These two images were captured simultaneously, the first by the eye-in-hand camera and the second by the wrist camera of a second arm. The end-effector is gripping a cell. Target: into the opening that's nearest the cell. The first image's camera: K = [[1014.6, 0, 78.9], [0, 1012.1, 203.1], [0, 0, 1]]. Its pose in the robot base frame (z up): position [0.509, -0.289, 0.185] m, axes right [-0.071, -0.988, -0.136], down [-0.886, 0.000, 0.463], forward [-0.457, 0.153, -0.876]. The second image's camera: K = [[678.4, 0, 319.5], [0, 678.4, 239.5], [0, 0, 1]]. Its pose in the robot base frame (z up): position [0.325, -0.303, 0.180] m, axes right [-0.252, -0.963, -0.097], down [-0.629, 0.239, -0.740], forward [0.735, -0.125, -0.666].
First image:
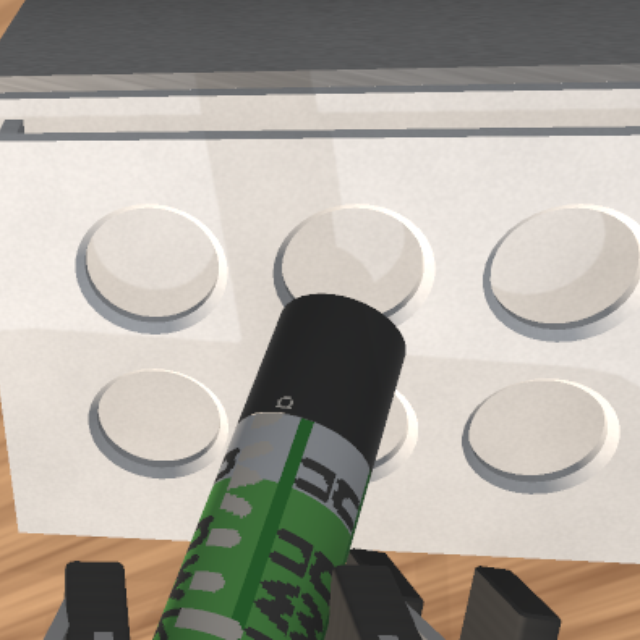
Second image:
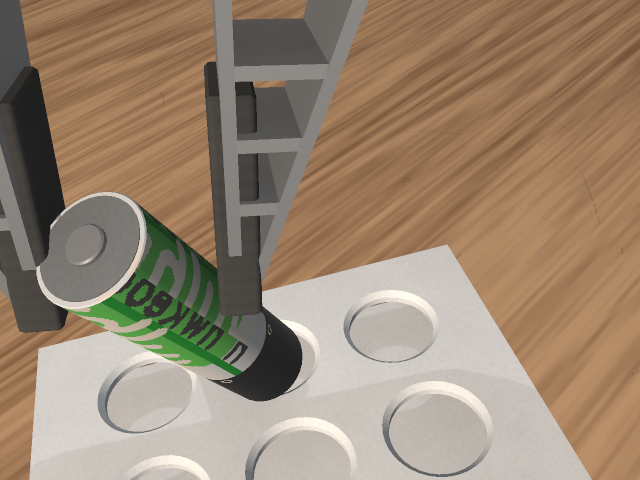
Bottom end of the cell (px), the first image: (341, 334)
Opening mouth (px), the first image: (353, 273)
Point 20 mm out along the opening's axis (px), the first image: (368, 353)
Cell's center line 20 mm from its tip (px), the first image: (303, 448)
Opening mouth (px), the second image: (271, 356)
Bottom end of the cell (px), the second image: (264, 360)
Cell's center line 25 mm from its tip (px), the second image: (214, 328)
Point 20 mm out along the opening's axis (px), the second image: (258, 299)
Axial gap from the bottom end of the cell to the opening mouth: 6.7 mm
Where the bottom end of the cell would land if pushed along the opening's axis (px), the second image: (269, 378)
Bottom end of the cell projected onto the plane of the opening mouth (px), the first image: (337, 308)

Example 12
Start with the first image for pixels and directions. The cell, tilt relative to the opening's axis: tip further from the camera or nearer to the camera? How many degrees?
Nearer, 15°

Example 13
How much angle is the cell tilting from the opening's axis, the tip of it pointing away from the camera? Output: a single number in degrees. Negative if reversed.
-15

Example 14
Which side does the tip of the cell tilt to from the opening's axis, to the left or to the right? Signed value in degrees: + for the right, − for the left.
+22

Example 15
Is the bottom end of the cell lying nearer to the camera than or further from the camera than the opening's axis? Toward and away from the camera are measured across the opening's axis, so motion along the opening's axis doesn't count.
Further

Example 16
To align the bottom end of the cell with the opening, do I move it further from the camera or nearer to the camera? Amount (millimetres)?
Nearer, 5.8 mm

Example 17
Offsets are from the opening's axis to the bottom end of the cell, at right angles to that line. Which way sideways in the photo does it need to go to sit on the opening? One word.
right

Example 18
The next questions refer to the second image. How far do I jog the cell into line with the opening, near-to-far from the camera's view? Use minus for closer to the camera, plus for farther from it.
+6.3 mm

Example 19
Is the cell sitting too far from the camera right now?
No

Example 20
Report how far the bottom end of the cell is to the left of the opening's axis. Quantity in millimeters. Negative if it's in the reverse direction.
+1.8

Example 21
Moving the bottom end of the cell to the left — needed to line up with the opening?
No
